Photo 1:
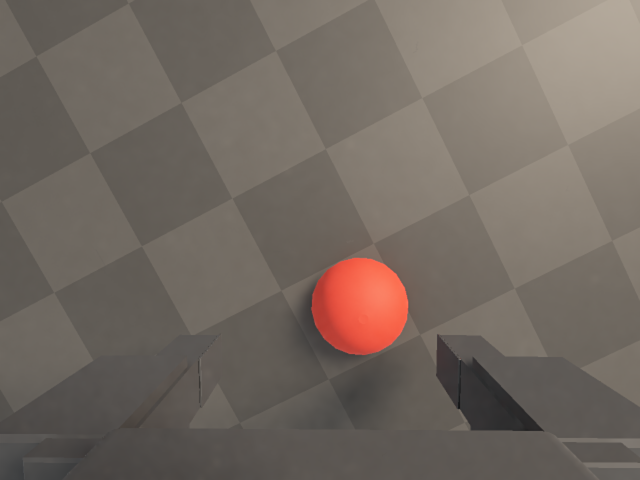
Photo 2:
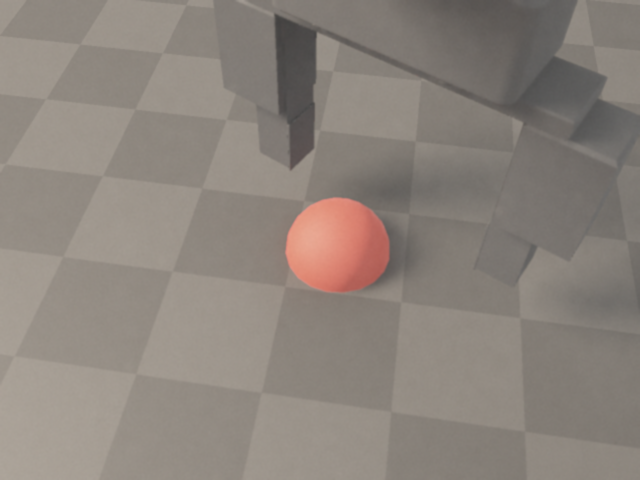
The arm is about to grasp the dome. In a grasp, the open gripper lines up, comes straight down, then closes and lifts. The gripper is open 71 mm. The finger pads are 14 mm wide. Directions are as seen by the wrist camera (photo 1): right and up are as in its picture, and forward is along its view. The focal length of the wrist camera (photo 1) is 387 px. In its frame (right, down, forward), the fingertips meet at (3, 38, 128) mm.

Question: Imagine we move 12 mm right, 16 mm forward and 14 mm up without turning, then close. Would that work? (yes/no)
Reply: yes
